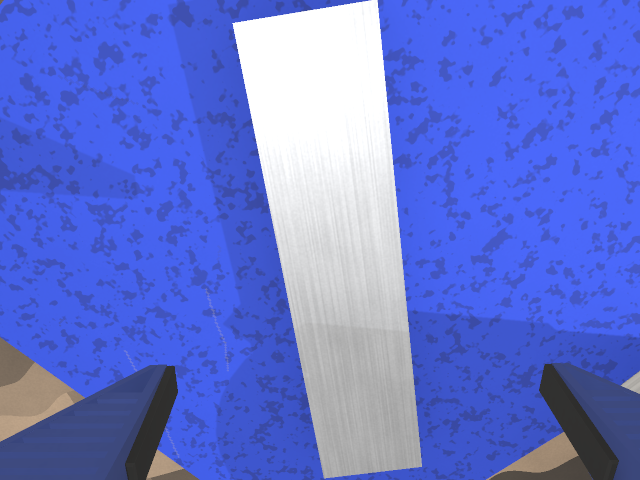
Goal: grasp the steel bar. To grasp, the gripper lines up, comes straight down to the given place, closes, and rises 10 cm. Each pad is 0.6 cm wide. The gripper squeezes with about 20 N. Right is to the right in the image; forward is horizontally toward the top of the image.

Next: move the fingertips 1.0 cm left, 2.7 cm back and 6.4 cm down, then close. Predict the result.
It's held firmly, and lifts cleanly.

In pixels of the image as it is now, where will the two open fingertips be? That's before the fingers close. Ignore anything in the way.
(204, 320) and (417, 319)

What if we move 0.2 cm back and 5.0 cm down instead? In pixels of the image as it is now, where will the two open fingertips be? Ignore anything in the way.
(221, 269) and (467, 269)

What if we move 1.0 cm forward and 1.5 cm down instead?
(189, 293) and (519, 292)

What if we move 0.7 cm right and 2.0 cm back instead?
(219, 455) and (555, 453)

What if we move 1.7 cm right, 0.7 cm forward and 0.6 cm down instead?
(268, 329) and (619, 328)

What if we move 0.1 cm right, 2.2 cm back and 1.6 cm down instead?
(209, 412) and (503, 410)

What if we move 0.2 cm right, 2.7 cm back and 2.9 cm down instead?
(221, 391) and (486, 389)
